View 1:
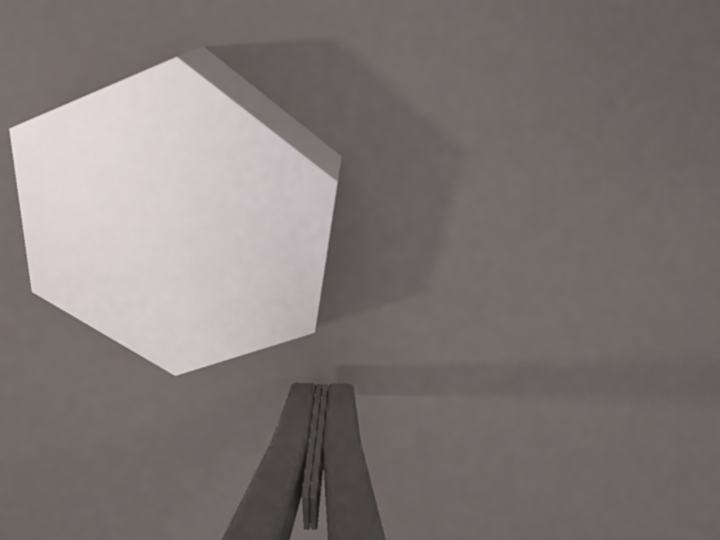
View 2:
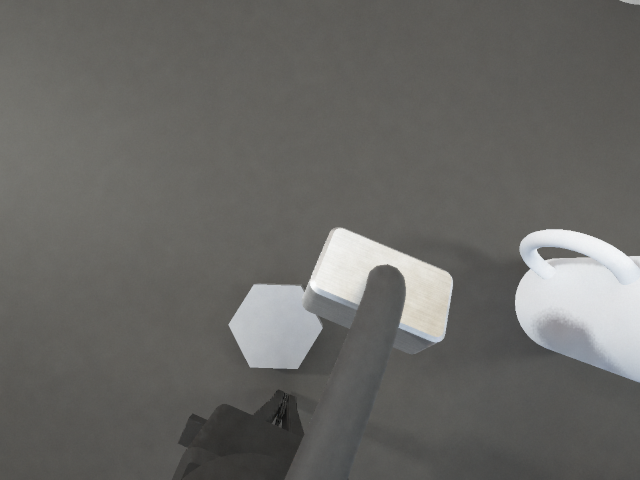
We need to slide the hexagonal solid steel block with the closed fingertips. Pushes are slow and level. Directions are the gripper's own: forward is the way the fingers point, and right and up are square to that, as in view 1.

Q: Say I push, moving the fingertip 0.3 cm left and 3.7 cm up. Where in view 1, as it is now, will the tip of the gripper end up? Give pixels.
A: [303, 263]

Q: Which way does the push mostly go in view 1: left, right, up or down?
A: up

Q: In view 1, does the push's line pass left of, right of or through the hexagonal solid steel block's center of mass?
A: Right of it

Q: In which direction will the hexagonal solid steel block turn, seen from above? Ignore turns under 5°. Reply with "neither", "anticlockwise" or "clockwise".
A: anticlockwise
